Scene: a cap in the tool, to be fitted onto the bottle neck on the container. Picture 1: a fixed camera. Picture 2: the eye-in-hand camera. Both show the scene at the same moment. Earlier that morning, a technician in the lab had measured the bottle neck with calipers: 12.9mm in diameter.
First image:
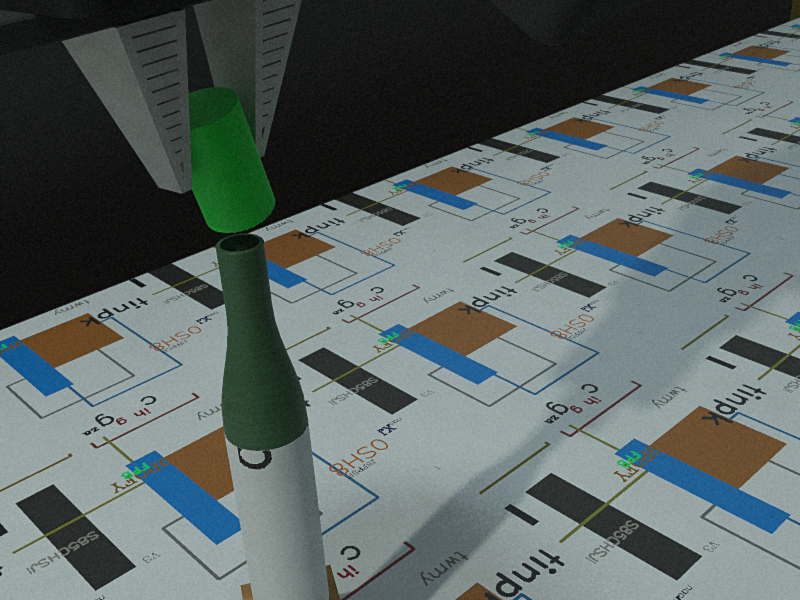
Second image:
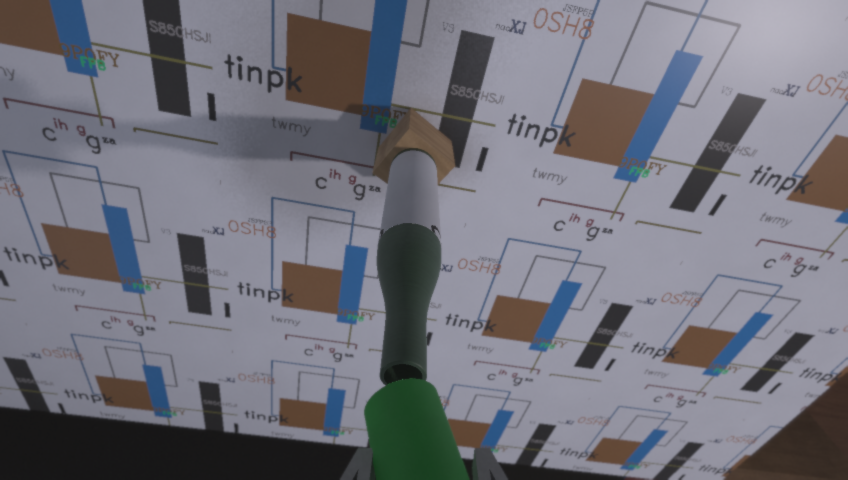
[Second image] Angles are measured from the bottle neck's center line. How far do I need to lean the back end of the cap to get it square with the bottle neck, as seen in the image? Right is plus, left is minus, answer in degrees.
-16°
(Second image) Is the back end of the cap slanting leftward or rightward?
It slants rightward.
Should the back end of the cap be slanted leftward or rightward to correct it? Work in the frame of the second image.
It should be slanted leftward.
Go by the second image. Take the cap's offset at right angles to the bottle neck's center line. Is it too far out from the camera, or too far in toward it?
Too far in toward the camera, 2.3 mm.
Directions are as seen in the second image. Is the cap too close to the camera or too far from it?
Too close
